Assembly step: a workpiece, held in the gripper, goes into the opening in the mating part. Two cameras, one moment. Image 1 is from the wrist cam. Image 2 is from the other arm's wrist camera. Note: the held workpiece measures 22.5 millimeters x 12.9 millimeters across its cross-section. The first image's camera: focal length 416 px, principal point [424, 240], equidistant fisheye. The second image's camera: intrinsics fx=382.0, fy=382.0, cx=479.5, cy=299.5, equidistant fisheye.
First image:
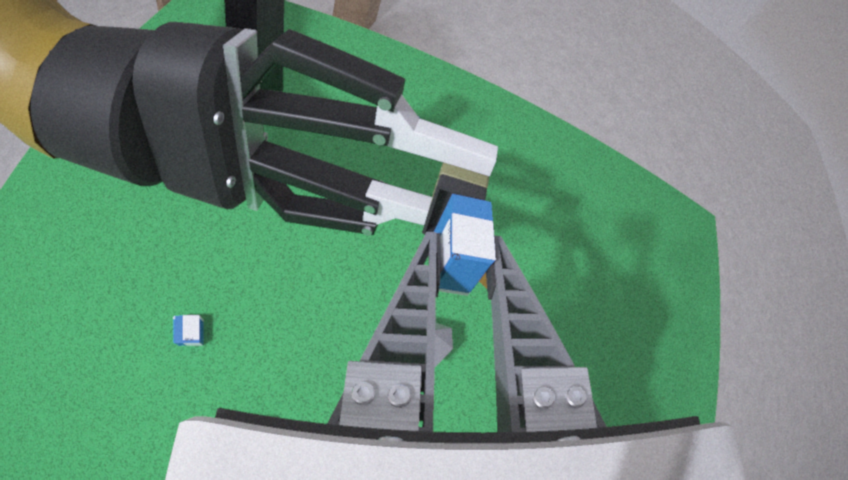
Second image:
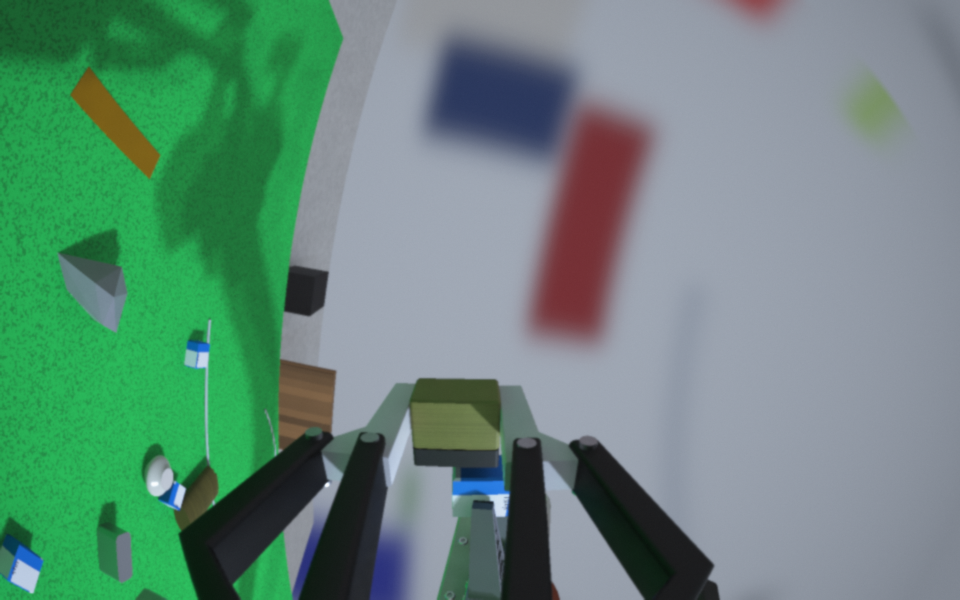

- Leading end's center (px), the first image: [460, 217]
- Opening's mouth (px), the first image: [451, 218]
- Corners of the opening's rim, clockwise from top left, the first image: [439, 188], [481, 201], [462, 244], [424, 232]
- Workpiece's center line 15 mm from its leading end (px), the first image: [461, 254]
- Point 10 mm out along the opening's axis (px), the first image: [446, 238]
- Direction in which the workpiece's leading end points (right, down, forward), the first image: [0.04, -0.81, 0.58]
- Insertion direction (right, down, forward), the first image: [0.21, -0.75, 0.63]
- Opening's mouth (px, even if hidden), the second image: [457, 452]
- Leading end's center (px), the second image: [485, 466]
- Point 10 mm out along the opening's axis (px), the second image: [457, 474]
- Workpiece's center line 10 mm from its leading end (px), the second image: [483, 483]
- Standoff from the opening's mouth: 7.3 mm
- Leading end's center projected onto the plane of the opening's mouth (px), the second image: [485, 449]
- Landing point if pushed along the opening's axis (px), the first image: [463, 202]

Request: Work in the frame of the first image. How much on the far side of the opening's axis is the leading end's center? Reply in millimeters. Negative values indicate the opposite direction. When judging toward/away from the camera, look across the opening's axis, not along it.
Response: -9.3

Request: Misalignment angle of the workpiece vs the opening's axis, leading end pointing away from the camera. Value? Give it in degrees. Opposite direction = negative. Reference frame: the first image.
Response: -4

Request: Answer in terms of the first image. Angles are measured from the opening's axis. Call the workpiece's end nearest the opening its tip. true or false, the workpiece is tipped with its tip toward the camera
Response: true

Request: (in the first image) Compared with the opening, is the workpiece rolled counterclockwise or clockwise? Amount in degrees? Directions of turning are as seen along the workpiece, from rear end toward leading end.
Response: 3° clockwise

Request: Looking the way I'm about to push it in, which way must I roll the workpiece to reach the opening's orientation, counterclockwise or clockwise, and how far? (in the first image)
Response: Counterclockwise, 3°.

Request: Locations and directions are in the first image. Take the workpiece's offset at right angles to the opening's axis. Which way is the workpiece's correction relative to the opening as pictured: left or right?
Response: Left

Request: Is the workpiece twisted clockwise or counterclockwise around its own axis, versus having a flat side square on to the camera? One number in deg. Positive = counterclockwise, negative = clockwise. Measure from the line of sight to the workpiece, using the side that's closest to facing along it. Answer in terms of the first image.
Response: -19

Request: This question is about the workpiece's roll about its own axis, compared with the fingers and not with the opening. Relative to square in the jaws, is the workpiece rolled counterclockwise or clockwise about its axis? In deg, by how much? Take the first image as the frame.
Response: 13° clockwise

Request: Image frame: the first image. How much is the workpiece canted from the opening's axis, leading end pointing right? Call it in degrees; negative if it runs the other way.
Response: -10
